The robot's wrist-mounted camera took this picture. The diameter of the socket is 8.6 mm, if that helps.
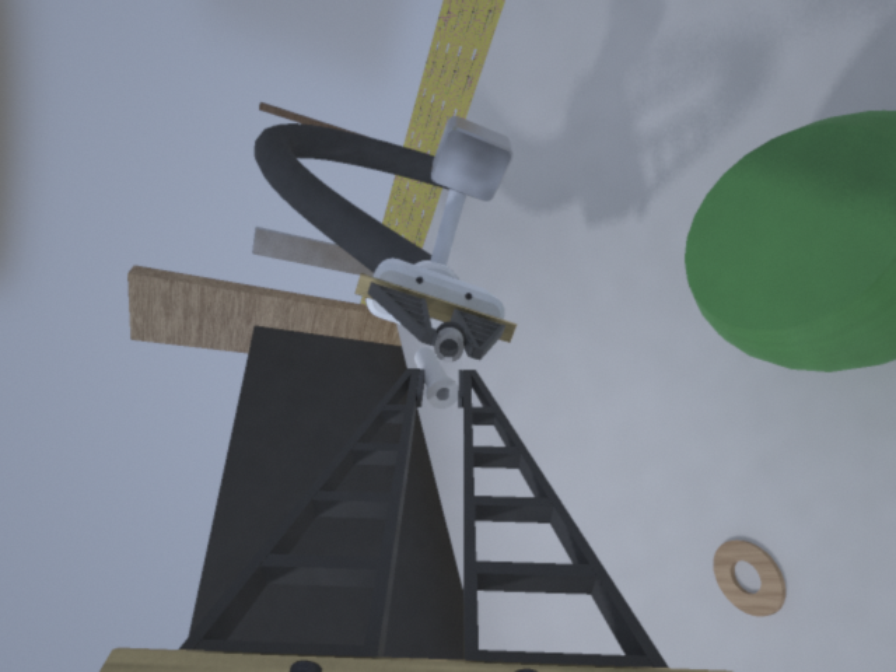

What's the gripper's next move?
Swing the held insert's back end 16 deg to the left and 9 deg toward the top of the picture, pivoting on its tip. Move the held insert 9 mm to the right. Then slide it straight in.
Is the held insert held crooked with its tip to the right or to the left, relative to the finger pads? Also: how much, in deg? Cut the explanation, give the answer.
16 deg left
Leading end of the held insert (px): (424, 357)
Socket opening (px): (448, 348)
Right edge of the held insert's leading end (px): (434, 355)
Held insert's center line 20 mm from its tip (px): (435, 379)
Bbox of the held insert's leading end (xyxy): [414, 347, 434, 366]
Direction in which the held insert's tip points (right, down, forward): [-0.25, -0.35, 0.90]
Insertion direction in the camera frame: [0.02, -0.20, 0.98]
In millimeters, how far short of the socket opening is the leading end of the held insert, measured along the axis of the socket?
Hard to tell from nearly end-on: probably 12 to 31 mm. A look from the side would help.
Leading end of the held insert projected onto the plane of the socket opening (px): (427, 347)
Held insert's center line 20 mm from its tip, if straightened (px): (420, 371)
